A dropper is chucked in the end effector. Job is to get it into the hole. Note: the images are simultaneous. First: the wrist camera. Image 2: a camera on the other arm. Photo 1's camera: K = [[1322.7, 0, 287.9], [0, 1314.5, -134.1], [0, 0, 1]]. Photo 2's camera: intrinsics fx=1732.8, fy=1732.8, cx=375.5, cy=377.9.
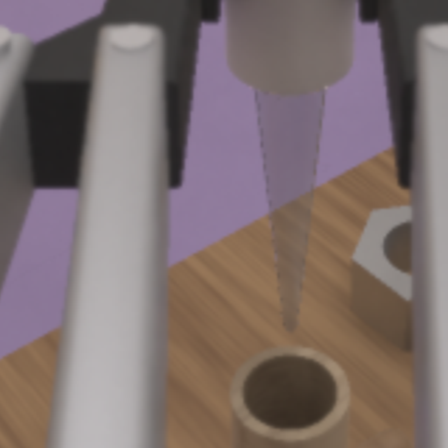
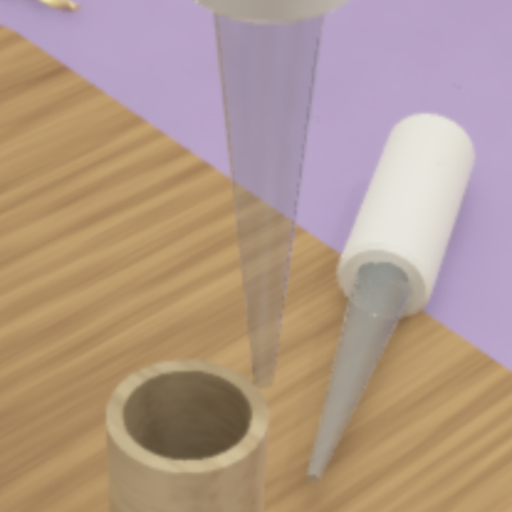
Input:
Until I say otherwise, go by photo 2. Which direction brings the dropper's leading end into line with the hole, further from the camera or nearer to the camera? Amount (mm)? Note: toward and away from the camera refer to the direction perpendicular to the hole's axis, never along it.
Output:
0.6 mm nearer

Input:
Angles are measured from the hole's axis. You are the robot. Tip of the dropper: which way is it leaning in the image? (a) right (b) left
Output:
a

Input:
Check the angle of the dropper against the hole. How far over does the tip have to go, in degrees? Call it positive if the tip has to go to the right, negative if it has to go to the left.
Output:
-2°

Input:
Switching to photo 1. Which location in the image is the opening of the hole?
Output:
(290, 391)

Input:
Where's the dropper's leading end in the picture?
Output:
(290, 326)

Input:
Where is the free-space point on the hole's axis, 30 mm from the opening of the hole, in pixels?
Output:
(290, 245)

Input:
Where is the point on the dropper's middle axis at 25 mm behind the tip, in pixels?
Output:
(290, 209)

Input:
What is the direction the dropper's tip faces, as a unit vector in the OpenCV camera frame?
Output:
[0.00, 0.89, 0.46]

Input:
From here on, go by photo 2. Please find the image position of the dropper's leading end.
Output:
(263, 382)

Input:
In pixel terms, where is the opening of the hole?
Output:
(187, 414)

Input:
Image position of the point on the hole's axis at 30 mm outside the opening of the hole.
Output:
(190, 212)

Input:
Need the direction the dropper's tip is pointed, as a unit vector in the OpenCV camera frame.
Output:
[-0.05, 0.73, 0.68]

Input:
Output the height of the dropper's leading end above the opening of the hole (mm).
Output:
5.1

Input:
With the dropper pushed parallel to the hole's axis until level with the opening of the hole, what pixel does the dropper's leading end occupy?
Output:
(261, 413)

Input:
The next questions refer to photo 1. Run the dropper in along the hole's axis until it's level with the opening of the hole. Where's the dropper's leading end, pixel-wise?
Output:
(290, 349)

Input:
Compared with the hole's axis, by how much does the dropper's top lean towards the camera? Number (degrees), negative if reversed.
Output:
2

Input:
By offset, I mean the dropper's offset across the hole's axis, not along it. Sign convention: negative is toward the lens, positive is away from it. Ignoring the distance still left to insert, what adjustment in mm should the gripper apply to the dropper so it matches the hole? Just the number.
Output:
-8.7

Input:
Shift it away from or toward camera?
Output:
Toward
